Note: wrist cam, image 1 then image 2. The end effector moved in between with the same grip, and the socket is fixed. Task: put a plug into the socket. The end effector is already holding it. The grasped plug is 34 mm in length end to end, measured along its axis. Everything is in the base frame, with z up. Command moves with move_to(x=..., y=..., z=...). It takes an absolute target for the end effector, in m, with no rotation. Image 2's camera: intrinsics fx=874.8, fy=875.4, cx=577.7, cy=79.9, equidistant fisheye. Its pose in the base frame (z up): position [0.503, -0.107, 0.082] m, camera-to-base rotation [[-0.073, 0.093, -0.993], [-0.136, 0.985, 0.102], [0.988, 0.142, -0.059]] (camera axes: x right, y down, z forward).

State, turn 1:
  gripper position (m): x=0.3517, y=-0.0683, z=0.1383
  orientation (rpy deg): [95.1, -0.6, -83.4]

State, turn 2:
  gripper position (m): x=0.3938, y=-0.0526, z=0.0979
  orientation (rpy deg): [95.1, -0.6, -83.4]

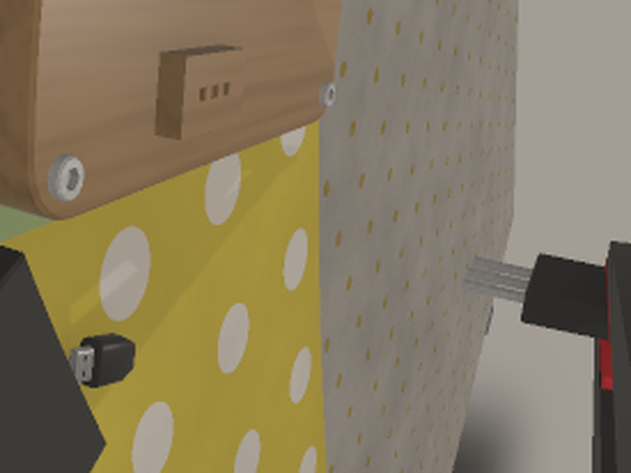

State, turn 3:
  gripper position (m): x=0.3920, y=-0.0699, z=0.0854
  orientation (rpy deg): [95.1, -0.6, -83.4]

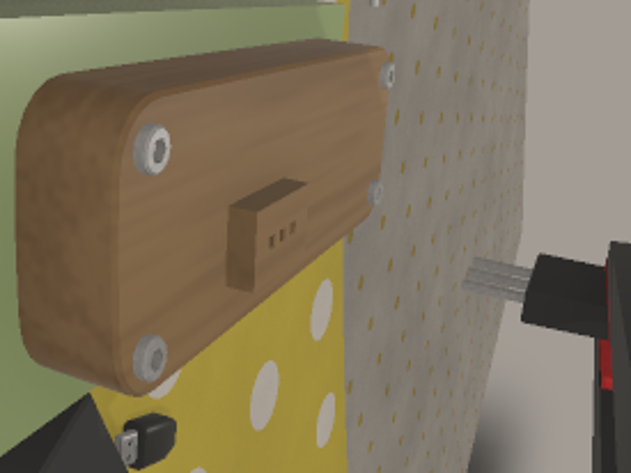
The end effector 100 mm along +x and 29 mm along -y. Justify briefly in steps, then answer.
Now at x=0.3920, y=-0.0699, z=0.0854
Move by x=0.1000, y=-0.0290, z=0.0000
x: 0.3920 + 0.1000 = 0.4920
y: -0.0699 - 0.0290 = -0.0989
z: 0.0854 + 0.0000 = 0.0854
So: move_to(x=0.4920, y=-0.0989, z=0.0854)

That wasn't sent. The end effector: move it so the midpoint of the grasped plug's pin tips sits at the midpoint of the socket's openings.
move_to(x=0.3918, y=-0.0701, z=0.0599)
